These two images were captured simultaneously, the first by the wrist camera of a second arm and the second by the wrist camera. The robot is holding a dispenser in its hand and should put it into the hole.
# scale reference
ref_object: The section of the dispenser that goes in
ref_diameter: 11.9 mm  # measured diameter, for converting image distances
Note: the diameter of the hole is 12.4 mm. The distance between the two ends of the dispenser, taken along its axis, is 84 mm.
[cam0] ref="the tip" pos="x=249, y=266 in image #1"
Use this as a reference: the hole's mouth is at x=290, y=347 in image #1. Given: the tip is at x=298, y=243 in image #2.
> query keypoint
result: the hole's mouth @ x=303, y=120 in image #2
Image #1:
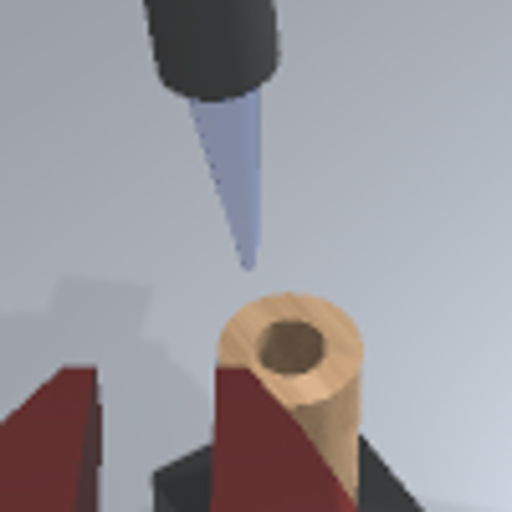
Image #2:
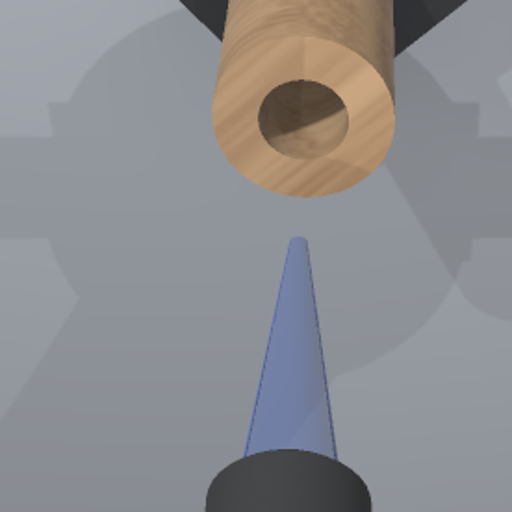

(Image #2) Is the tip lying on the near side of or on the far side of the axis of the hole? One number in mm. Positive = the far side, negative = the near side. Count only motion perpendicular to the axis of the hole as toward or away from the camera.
6.6
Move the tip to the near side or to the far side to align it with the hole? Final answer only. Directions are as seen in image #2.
near side
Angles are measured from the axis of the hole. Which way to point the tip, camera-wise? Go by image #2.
Away from the camera.
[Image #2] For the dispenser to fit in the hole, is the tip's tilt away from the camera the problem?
No
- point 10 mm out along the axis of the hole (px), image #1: x=289, y=308
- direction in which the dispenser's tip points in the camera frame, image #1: [0.10, 0.75, 0.65]
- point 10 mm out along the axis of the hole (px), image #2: x=300, y=160
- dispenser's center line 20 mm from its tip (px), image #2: x=294, y=351
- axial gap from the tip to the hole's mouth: 19.2 mm
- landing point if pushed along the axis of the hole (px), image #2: x=304, y=162
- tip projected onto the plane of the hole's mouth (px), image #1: x=252, y=342
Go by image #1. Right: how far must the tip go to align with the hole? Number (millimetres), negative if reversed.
6.5
